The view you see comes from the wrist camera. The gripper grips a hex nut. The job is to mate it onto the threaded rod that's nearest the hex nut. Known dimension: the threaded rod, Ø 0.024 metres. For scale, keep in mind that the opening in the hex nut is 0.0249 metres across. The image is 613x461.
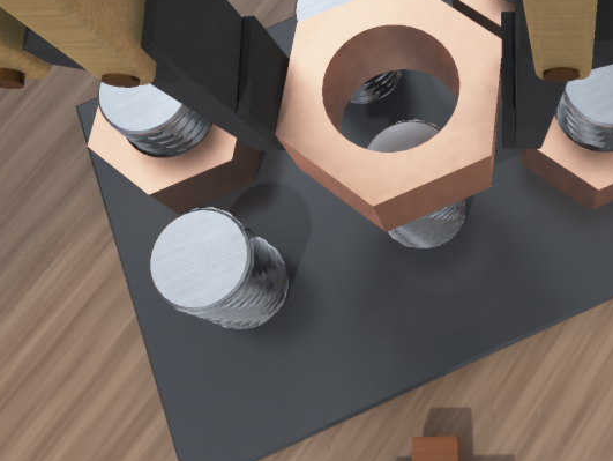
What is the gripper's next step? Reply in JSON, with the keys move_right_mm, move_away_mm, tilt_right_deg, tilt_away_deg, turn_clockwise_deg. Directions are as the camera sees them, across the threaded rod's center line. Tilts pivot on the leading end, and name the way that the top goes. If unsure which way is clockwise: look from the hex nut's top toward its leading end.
{"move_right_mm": -1.4, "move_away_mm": -1.3, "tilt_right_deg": -1, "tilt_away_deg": 0, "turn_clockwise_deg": 0}

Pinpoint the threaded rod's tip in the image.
[409, 166]

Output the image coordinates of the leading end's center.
[401, 125]

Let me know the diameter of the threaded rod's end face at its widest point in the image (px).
95

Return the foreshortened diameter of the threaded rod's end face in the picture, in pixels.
90

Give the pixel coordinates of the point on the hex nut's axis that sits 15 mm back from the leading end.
[394, 97]

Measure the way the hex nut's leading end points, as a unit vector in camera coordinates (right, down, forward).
[0.04, 0.34, 0.94]

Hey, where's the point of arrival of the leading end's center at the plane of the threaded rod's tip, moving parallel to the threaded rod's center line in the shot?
[413, 159]

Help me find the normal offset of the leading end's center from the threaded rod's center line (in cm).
0.2

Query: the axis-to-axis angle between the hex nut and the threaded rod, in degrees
1
